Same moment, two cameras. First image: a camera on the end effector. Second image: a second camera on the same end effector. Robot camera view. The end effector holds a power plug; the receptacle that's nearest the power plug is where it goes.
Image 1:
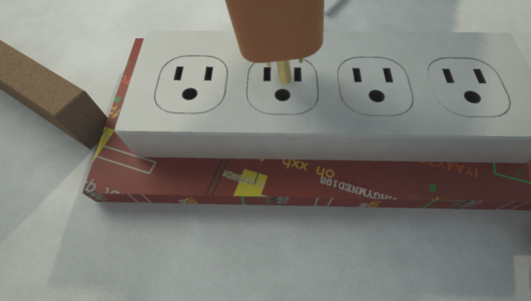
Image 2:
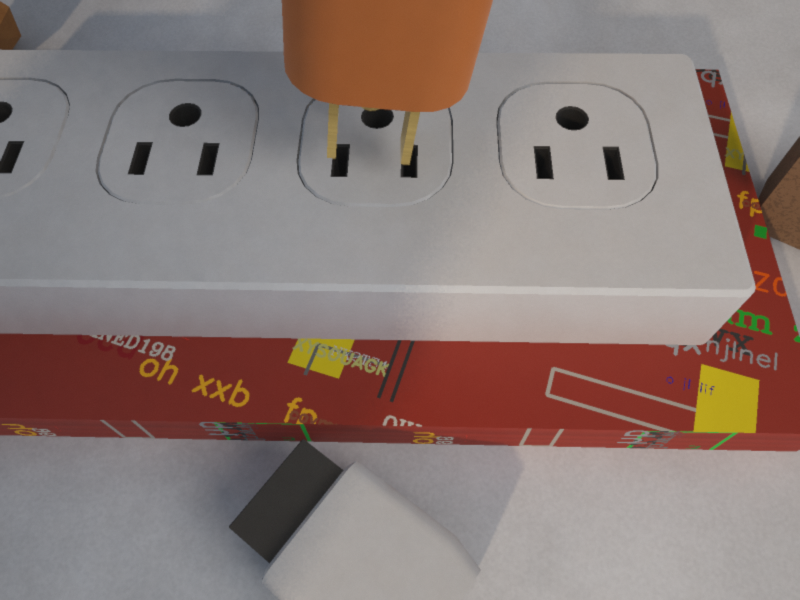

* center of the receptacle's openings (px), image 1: (282, 83)
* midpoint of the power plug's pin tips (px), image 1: (285, 69)
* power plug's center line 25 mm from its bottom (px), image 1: (277, 13)
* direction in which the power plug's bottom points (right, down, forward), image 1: [0.15, 0.47, 0.87]
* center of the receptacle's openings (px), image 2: (376, 139)
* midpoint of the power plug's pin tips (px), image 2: (369, 127)
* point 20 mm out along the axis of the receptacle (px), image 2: (370, 52)
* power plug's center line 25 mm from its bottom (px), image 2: (383, 3)
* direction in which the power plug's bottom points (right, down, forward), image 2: [-0.13, 0.48, 0.87]
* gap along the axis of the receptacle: 6 mm
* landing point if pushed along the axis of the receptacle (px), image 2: (371, 149)
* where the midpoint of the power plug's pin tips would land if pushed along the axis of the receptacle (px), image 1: (284, 79)

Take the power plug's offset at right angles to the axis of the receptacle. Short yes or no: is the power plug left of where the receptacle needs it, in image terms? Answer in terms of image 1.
No

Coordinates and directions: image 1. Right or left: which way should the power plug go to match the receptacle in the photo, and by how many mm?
Left, 1 mm

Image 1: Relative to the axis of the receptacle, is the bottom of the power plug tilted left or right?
right

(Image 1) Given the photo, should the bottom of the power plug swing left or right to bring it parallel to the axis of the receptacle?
left

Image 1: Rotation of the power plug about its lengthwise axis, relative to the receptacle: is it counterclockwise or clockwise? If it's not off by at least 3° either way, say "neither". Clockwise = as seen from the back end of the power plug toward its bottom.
neither

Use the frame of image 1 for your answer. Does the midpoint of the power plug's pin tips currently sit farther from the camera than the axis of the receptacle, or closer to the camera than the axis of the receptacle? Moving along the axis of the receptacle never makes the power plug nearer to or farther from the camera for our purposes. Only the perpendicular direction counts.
farther

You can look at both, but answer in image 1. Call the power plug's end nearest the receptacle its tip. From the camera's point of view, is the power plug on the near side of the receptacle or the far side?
The far side.

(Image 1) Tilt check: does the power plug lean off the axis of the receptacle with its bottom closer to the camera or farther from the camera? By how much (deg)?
farther, 0.9°

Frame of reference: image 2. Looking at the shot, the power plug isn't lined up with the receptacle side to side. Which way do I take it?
Right
